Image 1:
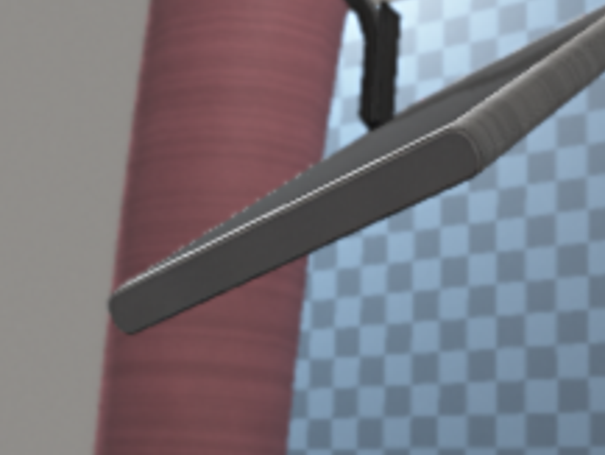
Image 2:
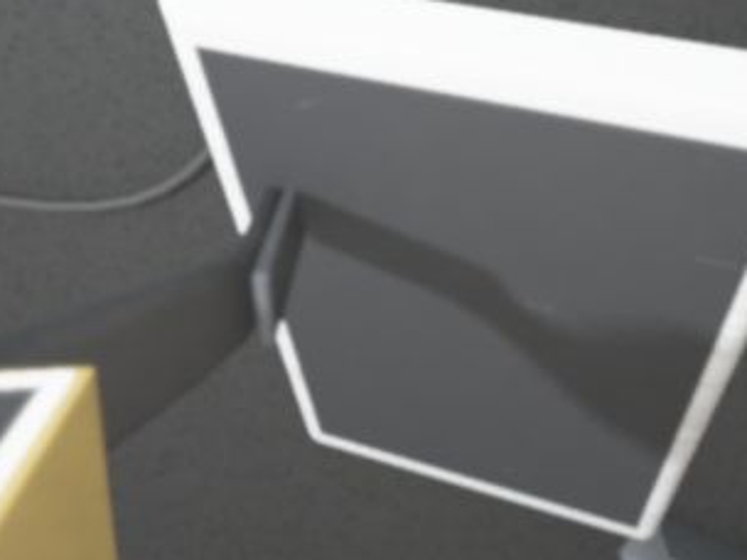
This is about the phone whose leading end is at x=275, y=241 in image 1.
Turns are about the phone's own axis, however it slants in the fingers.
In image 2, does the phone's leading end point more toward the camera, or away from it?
Away
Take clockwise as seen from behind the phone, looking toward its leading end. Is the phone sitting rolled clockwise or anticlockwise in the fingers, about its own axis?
Clockwise
